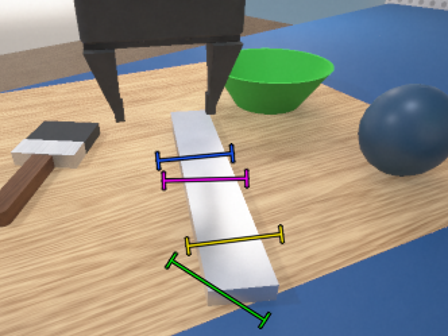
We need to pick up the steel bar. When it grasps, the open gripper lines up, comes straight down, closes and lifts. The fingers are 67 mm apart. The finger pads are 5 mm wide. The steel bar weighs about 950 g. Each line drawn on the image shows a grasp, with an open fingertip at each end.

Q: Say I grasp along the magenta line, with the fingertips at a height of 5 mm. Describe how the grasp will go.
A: It's held firmly, and lifts cleanly.
